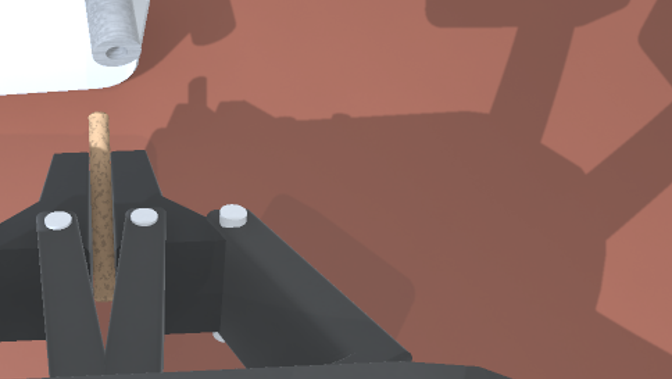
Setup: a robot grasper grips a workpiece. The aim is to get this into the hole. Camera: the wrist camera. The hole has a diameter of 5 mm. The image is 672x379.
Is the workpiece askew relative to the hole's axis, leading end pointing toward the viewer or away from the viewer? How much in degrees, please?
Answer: 10° toward
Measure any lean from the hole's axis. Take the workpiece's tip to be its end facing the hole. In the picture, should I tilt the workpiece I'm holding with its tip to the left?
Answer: Yes
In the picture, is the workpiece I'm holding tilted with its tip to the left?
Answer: No
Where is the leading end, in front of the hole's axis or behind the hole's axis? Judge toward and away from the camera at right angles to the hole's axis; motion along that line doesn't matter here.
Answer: behind
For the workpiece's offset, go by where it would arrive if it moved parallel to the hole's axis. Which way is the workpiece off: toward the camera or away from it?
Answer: Away from the camera, 2 mm.
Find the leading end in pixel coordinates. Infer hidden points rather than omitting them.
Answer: x=98, y=114
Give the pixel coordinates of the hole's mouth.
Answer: x=116, y=52
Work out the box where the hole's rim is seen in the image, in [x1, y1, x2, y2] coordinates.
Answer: [105, 46, 127, 59]
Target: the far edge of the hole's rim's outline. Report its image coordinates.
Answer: x=117, y=59
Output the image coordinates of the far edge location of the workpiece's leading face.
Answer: x=99, y=116
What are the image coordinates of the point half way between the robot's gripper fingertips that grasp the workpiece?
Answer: x=101, y=193
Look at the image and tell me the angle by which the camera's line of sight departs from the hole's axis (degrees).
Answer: 56
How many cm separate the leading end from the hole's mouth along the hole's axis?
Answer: 1.4 cm
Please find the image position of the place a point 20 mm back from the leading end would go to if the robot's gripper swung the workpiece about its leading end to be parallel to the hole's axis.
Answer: x=109, y=198
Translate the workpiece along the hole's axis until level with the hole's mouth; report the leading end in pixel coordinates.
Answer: x=91, y=61
